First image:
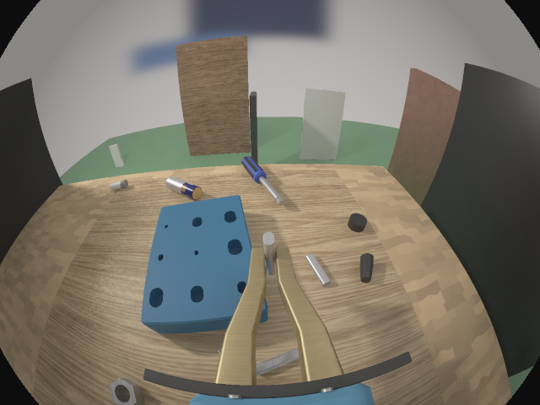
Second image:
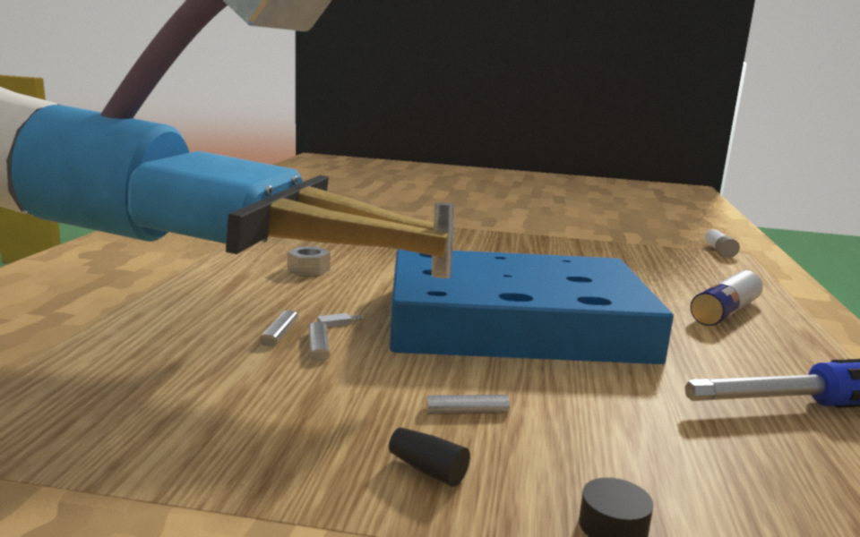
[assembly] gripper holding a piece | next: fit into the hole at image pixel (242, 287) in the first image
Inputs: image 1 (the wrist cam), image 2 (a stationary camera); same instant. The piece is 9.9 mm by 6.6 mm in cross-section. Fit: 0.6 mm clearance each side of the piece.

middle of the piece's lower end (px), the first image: (271, 269)
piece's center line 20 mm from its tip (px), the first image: (270, 253)
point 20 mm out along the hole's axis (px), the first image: (239, 274)
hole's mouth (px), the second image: (436, 293)
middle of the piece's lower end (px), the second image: (441, 276)
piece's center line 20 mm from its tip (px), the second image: (443, 236)
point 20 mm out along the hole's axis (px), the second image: (439, 257)
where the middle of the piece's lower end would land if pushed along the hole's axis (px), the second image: (439, 309)
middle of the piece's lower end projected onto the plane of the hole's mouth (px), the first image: (271, 280)
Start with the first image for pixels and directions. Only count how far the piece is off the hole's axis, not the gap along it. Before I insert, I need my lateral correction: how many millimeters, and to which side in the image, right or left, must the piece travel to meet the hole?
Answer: 23.5 mm, left
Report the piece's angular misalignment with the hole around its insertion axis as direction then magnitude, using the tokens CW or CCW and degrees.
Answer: CW 12
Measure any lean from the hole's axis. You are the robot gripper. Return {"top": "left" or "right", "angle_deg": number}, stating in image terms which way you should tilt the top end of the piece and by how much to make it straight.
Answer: {"top": "right", "angle_deg": 3}
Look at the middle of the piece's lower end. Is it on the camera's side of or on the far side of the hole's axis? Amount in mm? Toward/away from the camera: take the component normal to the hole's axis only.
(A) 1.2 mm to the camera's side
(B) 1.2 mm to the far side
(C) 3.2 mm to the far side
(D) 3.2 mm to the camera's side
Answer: C
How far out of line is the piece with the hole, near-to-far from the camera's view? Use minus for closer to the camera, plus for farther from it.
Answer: +3.2 mm
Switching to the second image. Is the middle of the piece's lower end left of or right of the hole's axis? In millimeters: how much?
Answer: 1.8 mm right
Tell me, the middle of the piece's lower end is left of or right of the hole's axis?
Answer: right
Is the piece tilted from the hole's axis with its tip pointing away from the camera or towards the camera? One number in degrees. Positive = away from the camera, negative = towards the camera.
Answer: -3
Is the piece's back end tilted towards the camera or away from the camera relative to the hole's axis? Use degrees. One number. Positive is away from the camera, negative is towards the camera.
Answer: 3
